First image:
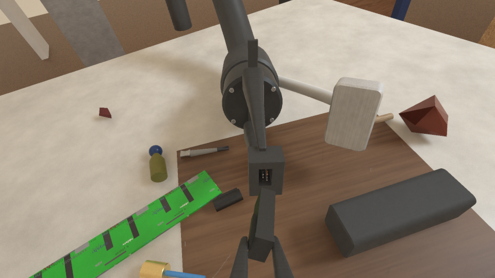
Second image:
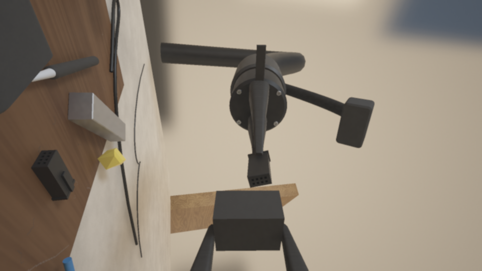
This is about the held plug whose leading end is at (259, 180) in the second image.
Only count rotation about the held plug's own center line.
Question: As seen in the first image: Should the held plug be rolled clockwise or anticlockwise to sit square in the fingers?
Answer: anticlockwise
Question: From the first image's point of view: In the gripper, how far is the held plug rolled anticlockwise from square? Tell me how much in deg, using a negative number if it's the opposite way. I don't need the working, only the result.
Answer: -15.7
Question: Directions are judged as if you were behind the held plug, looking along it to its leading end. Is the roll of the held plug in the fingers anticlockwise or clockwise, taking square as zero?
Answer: clockwise
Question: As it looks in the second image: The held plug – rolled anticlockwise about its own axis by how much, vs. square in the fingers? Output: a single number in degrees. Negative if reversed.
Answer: 15.7
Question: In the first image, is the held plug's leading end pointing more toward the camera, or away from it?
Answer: away
